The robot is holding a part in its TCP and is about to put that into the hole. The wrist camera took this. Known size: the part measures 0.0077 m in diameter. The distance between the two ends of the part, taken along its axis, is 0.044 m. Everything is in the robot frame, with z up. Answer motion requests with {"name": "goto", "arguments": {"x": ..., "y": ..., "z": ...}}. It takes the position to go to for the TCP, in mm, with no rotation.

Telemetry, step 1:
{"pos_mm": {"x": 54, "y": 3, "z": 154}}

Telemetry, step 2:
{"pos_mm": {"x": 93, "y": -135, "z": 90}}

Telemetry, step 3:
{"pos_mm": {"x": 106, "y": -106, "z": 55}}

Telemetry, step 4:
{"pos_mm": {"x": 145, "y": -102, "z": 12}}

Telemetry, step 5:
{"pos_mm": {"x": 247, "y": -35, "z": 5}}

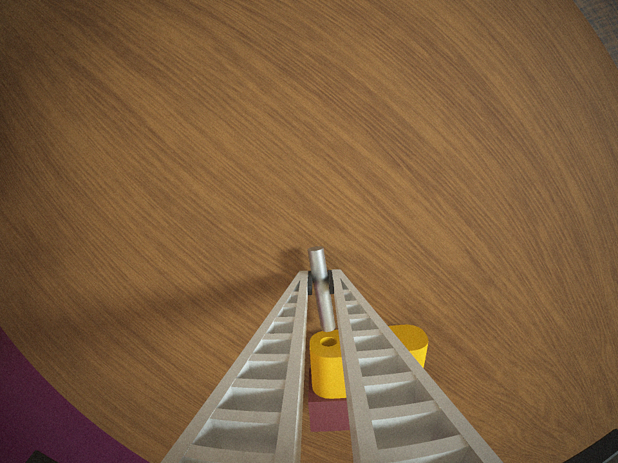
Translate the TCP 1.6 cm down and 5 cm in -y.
{"name": "goto", "arguments": {"x": 247, "y": -85, "z": -11}}
